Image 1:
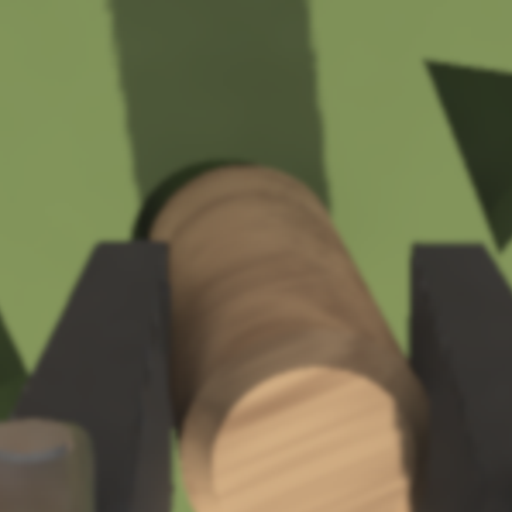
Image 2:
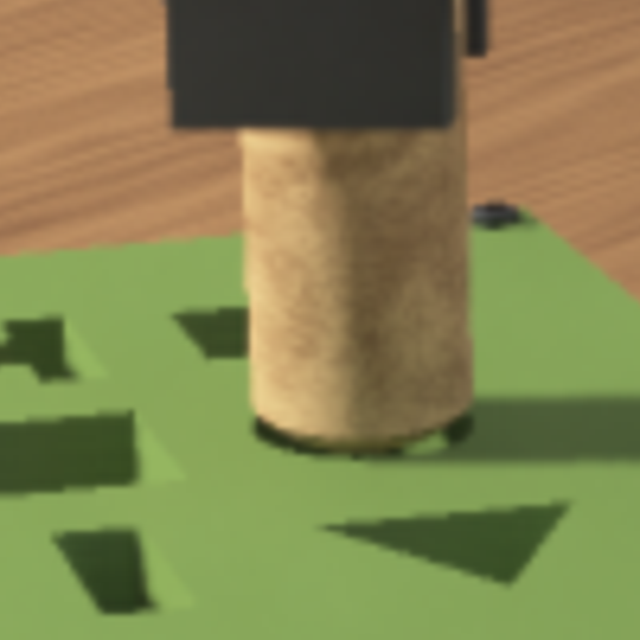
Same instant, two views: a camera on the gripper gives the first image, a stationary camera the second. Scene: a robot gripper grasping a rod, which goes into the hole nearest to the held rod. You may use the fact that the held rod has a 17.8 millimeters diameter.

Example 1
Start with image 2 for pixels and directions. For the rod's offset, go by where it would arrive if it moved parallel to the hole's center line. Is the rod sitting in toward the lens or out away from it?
in
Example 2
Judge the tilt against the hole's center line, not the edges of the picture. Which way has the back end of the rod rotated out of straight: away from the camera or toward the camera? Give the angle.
Toward the camera, 5.8°
